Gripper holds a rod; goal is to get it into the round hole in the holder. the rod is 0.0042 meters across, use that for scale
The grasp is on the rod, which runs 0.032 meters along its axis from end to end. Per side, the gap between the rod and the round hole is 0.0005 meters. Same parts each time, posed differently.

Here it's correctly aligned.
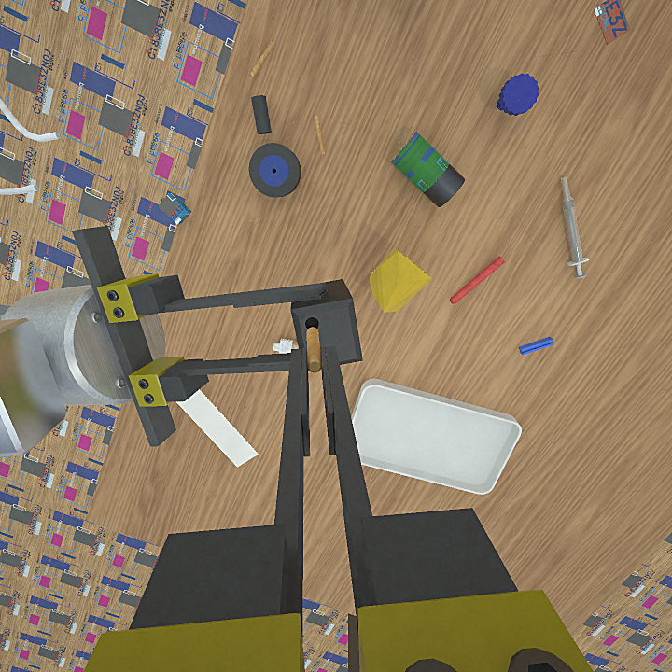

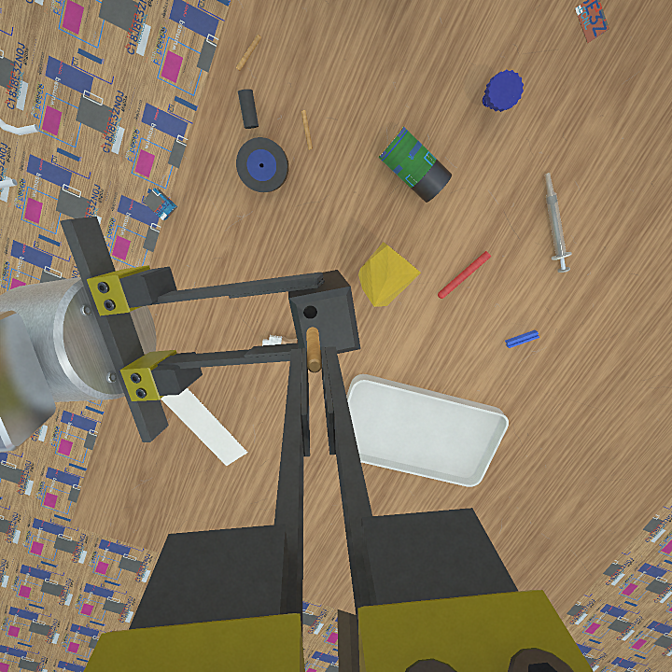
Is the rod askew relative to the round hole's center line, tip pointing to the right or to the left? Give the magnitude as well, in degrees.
right, 2°
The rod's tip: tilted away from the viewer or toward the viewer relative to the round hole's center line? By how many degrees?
0°
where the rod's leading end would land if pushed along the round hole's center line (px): x=310, y=323
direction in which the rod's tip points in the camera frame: [-0.07, -0.30, 0.95]

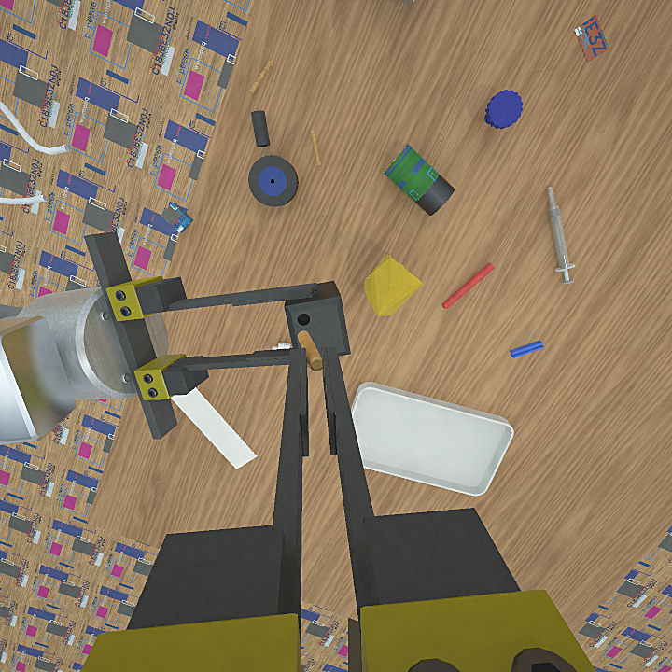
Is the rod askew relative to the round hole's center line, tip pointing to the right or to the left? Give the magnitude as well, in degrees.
left, 7°
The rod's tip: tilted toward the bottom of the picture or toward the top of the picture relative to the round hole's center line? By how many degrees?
down, 2°
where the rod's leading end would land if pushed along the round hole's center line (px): x=303, y=318
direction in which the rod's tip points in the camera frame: [-0.20, -0.24, 0.95]

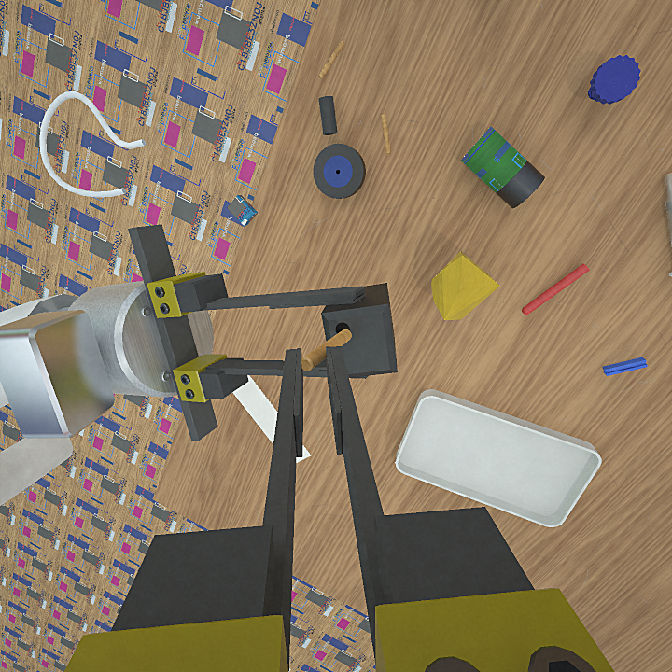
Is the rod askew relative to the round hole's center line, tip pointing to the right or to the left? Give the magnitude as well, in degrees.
right, 15°
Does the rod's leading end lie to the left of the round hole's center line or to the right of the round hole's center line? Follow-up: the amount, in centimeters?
right, 0.19 cm
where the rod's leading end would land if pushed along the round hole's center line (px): x=347, y=332
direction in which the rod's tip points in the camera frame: [0.38, -0.26, 0.89]

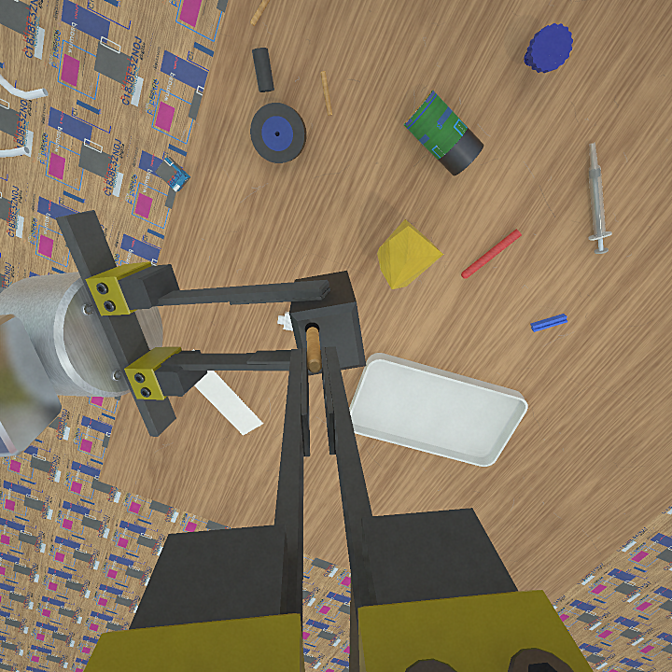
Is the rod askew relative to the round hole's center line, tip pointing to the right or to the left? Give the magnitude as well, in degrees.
left, 1°
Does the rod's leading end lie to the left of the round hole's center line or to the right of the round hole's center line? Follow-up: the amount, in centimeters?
right, 0.01 cm
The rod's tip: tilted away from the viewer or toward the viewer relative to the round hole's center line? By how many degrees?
away, 6°
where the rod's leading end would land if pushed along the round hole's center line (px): x=312, y=331
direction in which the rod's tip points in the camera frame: [-0.07, -0.30, 0.95]

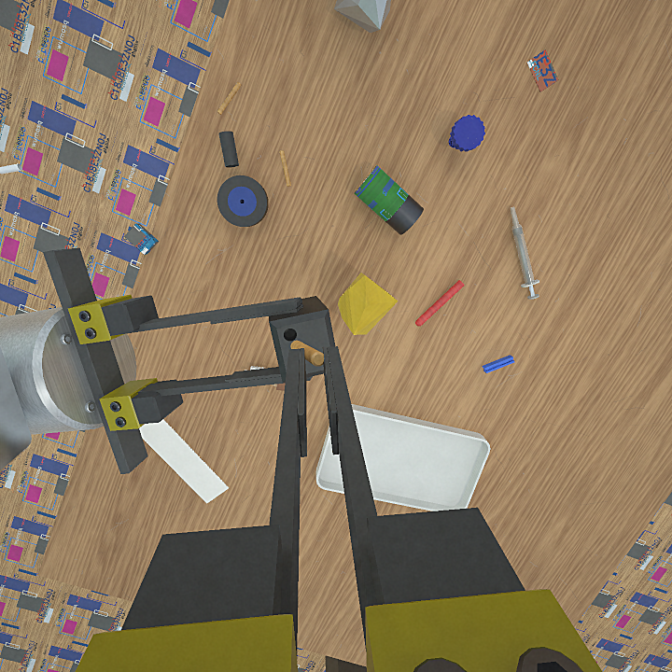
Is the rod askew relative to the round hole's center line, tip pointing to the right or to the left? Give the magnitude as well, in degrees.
left, 7°
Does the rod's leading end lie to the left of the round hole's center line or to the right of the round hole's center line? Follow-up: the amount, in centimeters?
right, 0.13 cm
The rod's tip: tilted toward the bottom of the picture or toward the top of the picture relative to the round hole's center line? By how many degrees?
down, 7°
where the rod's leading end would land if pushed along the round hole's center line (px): x=293, y=336
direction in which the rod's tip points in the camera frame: [-0.29, -0.09, 0.95]
